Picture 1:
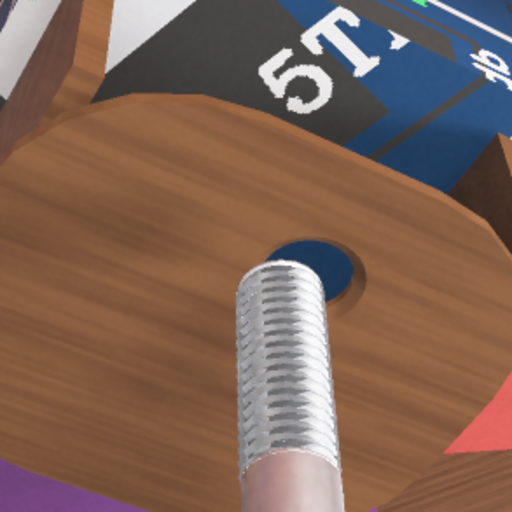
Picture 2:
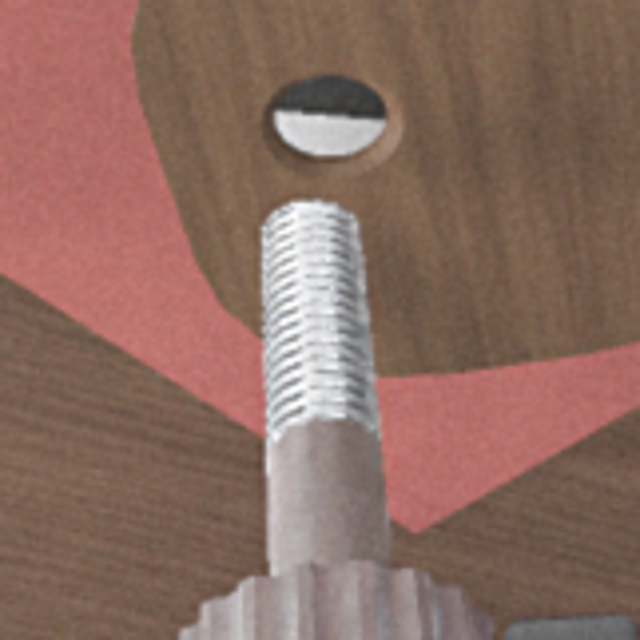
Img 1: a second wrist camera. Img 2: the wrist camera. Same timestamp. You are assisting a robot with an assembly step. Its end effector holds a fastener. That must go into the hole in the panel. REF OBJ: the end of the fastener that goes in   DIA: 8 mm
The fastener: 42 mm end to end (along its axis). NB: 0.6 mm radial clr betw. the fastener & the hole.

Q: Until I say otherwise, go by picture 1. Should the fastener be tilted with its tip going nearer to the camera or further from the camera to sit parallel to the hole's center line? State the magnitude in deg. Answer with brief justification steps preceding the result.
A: Tip at (279, 290)
20 mm back along its center line: (290, 471)
If it were straight, that would be at (290, 467)
The difference has a component of 4.1 px further from the camera
At about 8.7 px/mm, that's 4.1 / 8.7 = 0.5 mm
Its rear end leans asin(0.5 / 20) = 1° that way, so its tip points nearer to the camera
=> further, 1 degree

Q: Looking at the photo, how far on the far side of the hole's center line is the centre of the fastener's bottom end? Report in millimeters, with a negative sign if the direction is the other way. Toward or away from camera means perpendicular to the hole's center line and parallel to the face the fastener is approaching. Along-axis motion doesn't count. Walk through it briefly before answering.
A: Picture 1: tip at (279, 290), hole at (307, 282)
Picture 2: tip at (311, 234), hole at (332, 126)
Let g be the gap along the axis, d the offset away from picture 1's camera, and s the offset to the right in picture 1
s ≈ -2.6 mm
In picture 1 it looks 0.5 mm out along the axis: 0.67 g + 0.74 d + 0.01 s = 0.5
In picture 2 it looks 8.4 mm out along the axis: 0.65 g - 0.51 d - 0.56 s = 8.4
Solving: g = 6.6 mm, d = -5.2 mm
=> -5.2

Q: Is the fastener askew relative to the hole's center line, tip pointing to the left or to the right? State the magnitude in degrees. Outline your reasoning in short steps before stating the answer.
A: Tip at (279, 290)
20 mm back along its center line: (290, 471)
If it were straight, that would be at (290, 467)
The difference has a component of 1.1 px to the left
At about 12.99 px/mm, that's 1.1 / 12.99 = 0.1 mm
Its rear end leans asin(0.1 / 20) = 0° that way
=> 0 degrees

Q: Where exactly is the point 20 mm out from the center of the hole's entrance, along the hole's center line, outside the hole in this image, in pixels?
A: (322, 444)

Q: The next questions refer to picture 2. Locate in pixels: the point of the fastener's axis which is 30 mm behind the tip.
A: (332, 573)

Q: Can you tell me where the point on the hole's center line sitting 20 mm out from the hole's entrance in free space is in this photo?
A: (342, 315)

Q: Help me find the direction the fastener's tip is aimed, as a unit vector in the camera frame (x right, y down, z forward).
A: [-0.03, -0.57, 0.82]

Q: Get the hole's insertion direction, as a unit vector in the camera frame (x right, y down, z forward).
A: [-0.01, -0.58, 0.81]

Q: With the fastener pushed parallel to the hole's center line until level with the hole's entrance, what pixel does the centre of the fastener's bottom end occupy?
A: (309, 177)

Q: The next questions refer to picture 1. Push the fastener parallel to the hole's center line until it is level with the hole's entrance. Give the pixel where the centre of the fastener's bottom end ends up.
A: (276, 242)

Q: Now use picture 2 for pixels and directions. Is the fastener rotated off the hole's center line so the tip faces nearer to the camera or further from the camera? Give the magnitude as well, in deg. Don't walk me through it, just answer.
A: further, 1 degree

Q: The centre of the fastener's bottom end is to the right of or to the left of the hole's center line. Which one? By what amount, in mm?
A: left, 2.0 mm

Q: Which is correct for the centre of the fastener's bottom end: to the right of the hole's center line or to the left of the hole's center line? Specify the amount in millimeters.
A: left, 2.0 mm
